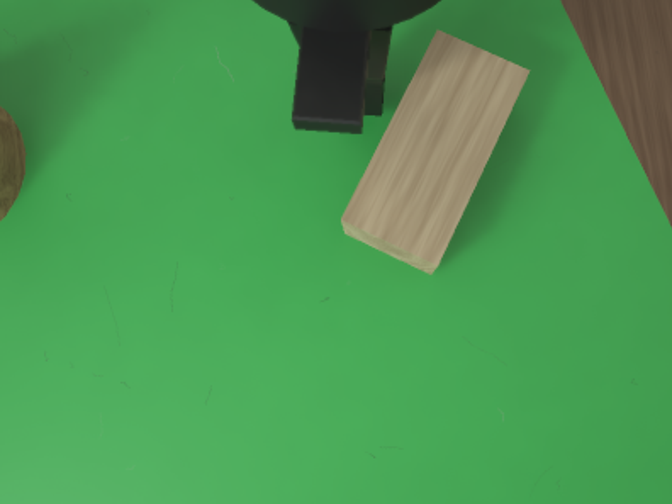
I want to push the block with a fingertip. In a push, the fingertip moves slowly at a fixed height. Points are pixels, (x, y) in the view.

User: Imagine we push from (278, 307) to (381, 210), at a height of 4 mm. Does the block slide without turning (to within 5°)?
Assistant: Yes.
